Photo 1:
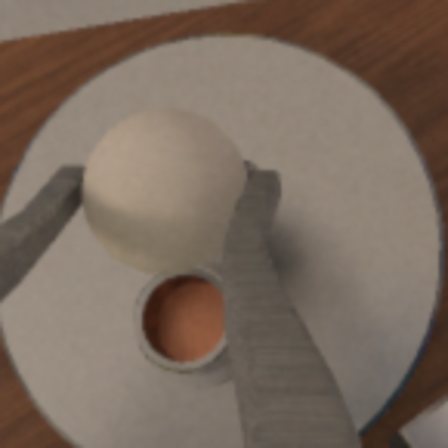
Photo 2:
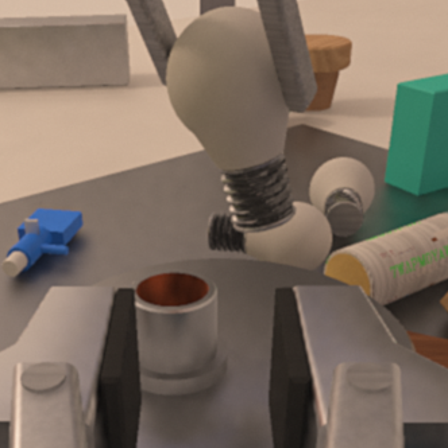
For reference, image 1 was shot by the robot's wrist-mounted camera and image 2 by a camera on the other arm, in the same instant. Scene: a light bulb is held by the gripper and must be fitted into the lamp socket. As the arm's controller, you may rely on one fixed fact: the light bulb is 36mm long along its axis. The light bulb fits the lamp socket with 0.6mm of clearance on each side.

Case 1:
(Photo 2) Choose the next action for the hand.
Tilt the light bulb's back end 14° right, pivoting on its leading end. Shift the light bulb 17 mm left and 9 mm closer to the camera. Then push it straight in.
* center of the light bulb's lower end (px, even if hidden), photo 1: (235, 198)
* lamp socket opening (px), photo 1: (184, 317)
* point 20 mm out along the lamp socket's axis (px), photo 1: (159, 307)
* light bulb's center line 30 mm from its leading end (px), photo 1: (151, 189)
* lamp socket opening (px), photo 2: (172, 289)
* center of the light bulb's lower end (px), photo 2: (264, 219)
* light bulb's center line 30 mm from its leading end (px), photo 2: (224, 49)
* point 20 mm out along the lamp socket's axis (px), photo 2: (168, 181)
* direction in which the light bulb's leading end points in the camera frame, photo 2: [0.27, 0.82, 0.50]
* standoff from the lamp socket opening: 9 mm
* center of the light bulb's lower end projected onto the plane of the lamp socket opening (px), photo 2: (262, 266)
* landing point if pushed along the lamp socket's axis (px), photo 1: (243, 207)
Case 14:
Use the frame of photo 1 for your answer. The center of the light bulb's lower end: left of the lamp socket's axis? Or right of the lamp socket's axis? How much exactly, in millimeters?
right, 9 mm
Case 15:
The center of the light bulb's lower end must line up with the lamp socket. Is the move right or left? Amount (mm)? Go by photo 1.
left, 9 mm
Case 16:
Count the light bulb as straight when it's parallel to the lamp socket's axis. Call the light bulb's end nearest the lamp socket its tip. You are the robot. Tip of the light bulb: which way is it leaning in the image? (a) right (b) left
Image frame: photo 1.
a
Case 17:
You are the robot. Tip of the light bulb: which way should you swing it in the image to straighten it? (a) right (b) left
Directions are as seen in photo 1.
b
